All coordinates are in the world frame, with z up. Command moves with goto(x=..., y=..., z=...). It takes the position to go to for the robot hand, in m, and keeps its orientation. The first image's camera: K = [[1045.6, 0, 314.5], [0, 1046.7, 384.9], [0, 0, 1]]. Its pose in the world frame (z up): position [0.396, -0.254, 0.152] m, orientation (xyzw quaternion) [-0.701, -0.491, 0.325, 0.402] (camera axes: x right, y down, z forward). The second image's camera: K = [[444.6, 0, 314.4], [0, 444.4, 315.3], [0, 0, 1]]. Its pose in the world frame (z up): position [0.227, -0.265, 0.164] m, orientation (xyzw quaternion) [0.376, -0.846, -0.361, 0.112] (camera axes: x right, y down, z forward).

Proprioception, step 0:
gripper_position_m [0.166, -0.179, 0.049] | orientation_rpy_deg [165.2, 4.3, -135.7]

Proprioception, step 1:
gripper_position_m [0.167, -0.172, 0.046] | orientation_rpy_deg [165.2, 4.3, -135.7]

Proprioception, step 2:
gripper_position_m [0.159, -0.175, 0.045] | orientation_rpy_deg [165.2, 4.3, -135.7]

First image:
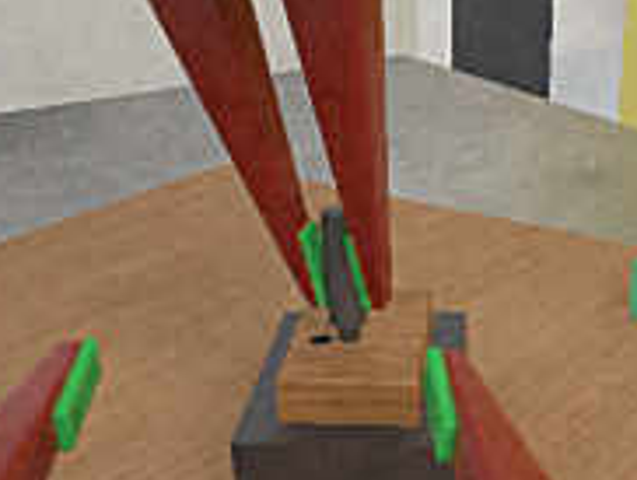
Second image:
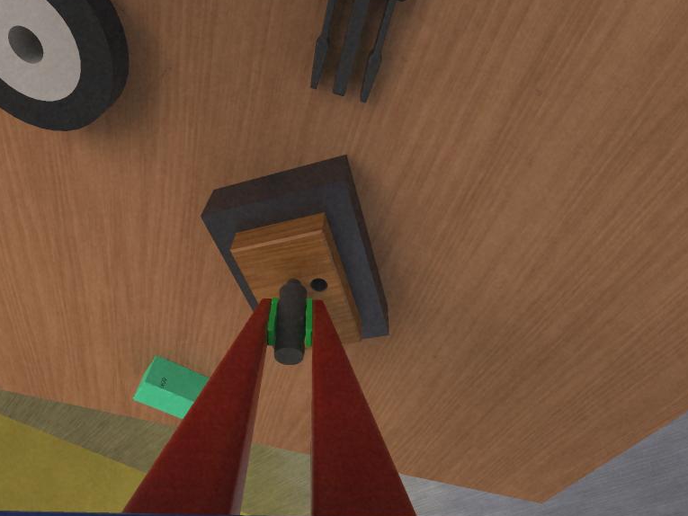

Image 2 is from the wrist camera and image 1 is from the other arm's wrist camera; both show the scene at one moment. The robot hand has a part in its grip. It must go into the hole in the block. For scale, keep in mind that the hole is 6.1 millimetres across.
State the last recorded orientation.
[165.2, 4.3, -135.7]
